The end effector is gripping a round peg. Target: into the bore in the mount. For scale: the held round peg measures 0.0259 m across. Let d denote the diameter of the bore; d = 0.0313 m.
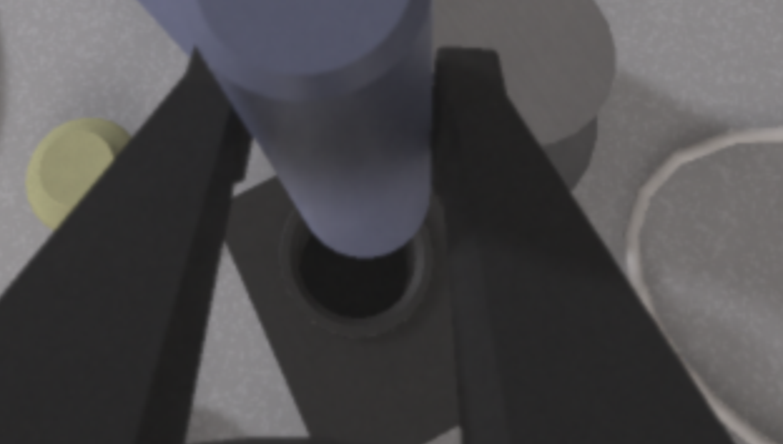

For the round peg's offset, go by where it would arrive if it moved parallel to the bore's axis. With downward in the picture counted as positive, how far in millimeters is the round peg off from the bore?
-3.1 mm
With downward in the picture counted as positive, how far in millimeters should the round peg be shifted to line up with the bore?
+3.1 mm
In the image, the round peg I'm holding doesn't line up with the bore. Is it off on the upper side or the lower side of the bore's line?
upper
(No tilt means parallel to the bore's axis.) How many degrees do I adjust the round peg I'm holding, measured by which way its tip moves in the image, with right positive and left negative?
-5.0°
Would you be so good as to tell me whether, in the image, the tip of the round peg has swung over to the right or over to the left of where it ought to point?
It has swung 5.0° over to the right.
